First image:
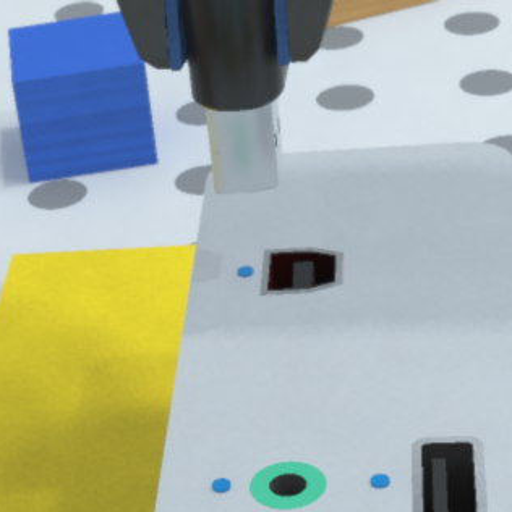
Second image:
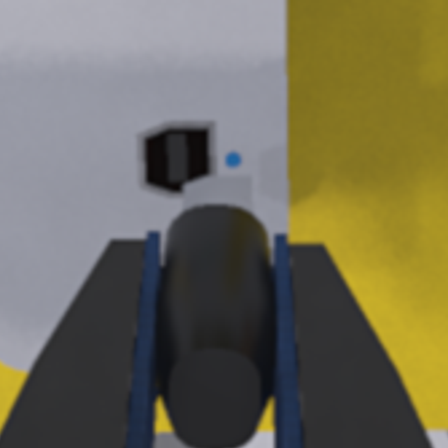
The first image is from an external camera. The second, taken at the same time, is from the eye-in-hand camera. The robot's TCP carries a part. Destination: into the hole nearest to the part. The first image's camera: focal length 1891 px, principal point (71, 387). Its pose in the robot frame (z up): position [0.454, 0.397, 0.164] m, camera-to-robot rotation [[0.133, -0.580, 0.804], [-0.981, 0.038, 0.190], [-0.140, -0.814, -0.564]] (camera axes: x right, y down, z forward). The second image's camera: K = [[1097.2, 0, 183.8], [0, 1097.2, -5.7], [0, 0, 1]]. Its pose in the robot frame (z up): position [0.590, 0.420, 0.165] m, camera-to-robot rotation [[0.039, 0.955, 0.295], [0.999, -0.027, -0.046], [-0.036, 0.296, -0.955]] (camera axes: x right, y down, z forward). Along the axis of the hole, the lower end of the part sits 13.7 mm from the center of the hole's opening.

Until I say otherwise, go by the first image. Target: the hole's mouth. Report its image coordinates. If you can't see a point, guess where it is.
(302, 270)
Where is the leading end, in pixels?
(249, 177)
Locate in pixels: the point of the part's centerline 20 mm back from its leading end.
(234, 18)
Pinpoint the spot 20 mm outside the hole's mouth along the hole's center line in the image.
(289, 122)
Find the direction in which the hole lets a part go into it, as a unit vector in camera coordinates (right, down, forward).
[0.14, 0.81, 0.56]
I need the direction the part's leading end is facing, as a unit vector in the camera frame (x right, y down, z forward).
[0.14, 0.81, 0.56]
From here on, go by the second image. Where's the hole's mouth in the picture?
(177, 160)
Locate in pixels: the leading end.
(217, 207)
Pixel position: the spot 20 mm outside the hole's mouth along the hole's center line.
(169, 244)
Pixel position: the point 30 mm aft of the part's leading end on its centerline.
(215, 379)
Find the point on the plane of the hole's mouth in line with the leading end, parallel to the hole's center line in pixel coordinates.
(218, 153)
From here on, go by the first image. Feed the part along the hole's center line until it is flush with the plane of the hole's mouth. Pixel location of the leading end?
(259, 276)
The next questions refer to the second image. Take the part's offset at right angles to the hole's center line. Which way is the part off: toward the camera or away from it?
Toward the camera, 1.3 mm.
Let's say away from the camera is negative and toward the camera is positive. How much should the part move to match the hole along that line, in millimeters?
-1.3 mm
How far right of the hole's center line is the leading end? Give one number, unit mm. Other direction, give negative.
5.0
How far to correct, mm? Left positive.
5.0 mm
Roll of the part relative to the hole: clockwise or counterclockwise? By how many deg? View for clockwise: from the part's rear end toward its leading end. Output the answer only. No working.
clockwise, 2 degrees
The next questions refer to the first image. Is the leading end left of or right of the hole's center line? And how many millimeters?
left, 5.1 mm
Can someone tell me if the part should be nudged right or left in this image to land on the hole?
It should be nudged right.
